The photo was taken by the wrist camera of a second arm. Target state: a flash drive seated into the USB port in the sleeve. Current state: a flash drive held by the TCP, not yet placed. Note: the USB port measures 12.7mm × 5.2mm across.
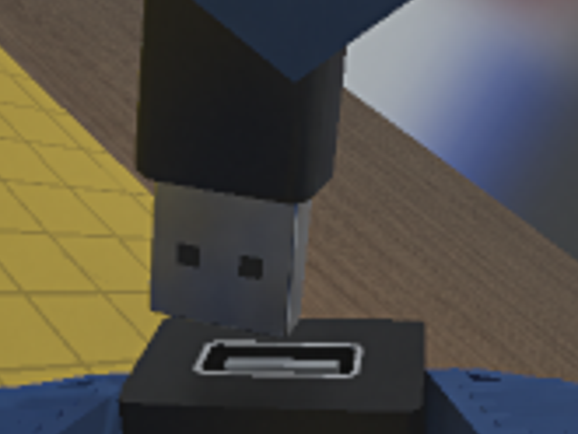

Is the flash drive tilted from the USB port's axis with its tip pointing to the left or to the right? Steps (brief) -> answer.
Tip at (224, 316)
20 mm back along its center line: (241, 79)
If it were straight, that would be at (207, 78)
The difference has a component of 34.4 px to the right
At about 12.95 px/mm, that's 34.4 / 12.95 = 2.7 mm
Its rear end leans asin(2.7 / 20) = 8° that way, so its tip points to the left
Answer: Left

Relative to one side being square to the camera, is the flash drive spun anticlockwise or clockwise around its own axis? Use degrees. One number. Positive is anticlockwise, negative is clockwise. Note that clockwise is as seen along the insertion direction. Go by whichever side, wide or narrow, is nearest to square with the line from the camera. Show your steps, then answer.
Across its tip, its midline runs from (157, 302) to (293, 330)
Square to the camera, that would run from (152, 311) to (296, 321)
So it's rolled about 18° clockwise
Answer: -18

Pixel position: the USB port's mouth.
(279, 359)

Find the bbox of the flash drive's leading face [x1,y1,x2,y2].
[147, 293, 300, 341]

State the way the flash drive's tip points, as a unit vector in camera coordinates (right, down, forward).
[-0.10, 0.95, 0.30]

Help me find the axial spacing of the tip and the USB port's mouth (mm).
4.1 mm

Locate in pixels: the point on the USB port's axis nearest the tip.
(276, 315)

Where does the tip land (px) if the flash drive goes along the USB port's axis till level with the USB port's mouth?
(227, 360)
